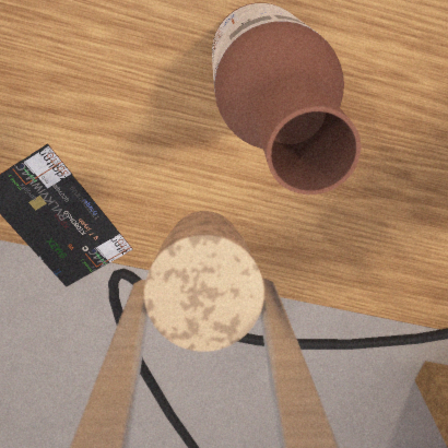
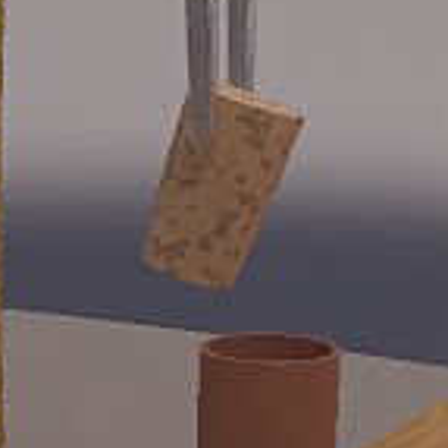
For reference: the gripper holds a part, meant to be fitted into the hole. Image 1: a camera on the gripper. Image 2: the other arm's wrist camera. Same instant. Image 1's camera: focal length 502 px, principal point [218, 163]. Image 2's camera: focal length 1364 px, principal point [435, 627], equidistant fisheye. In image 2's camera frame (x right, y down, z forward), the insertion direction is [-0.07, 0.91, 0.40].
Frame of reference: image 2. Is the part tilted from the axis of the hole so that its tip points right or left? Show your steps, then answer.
Tip at [187, 270]
30 mm back along its center line: [235, 132]
If it were straight, that would be at [192, 124]
The difference has a component of 43.4 px right
At about 4.97 px/mm, that's 43.4 / 4.97 = 8.7 mm
Its tail end leans asin(8.7 / 30) = 17° that way, so its tip points left
So: Left
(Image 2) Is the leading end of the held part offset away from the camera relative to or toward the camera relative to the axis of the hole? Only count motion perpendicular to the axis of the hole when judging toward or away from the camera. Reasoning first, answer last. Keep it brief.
Image 2: tip at [187, 270], hole at [270, 347]
Image 1: tip at [204, 246], hole at [313, 152]
Let g be the gap along the axis, d the offset away from image 2's camera, and s the offset to the right in image 2
s ≈ -16.5 mm
In image 2 it looks 15.5 mm out along the axis: 0.98 g + 0.21 d + 0.01 s = 15.5
In image 1 it looks -38.4 mm across the axis (right is positive): -0.96 d + 0.28 s = -38.4
Solving: g = 8.4 mm, d = 35.2 mm
So: Away
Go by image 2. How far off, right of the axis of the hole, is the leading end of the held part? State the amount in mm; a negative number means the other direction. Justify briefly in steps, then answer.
Tip at [187, 270], hole at [270, 347]
Gap along the axis ≈ 8.3 mm
Pushed straight in, it lands at [186, 309]
Its miss has a component of 84.1 px left
Scale that way ≈ 5.11 px/mm
Offset = 84.1 / 5.11 = 16.5 mm
So: -16.5
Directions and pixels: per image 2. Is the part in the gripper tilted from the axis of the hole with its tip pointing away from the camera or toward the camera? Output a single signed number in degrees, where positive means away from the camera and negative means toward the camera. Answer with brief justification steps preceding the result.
If it were straight, the part would be seen about 81° from end-on
It's seen about 76° from end-on
Its tail end leans 81 - 76 = 5° toward the camera, so its tip points away from the camera
So: 5
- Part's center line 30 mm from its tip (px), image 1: [204, 281]
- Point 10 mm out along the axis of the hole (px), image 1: [321, 166]
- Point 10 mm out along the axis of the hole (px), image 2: [272, 293]
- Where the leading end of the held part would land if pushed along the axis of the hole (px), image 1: [204, 230]
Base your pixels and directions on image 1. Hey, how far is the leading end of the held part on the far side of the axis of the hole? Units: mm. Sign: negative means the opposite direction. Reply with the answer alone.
17.0
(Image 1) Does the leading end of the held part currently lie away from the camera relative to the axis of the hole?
Yes
